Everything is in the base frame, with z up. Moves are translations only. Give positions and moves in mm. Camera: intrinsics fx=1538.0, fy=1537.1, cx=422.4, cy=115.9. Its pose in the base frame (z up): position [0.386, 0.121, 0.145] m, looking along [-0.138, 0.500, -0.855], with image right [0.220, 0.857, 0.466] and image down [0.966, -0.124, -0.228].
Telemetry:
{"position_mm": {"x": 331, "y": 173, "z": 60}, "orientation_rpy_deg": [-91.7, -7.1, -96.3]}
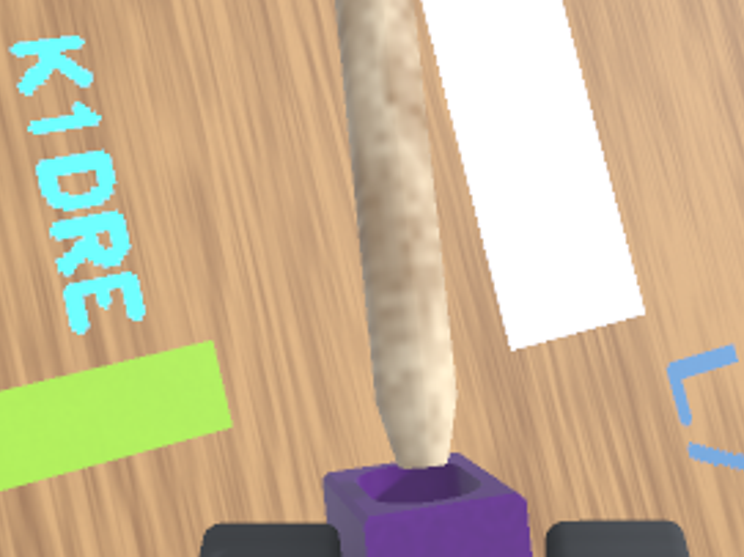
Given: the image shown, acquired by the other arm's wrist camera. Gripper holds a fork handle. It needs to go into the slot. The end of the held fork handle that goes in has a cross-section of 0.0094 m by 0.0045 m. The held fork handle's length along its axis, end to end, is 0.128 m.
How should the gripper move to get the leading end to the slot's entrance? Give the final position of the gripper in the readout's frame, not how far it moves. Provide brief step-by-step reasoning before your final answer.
Now at {"x": 331, "y": 173, "z": 60}
Move by {"x": 1, "y": 1, "z": -2}
x: 331 + 1 = 332
y: 173 + 1 = 174
z: 60 - 2 = 58
=> {"x": 332, "y": 174, "z": 58}
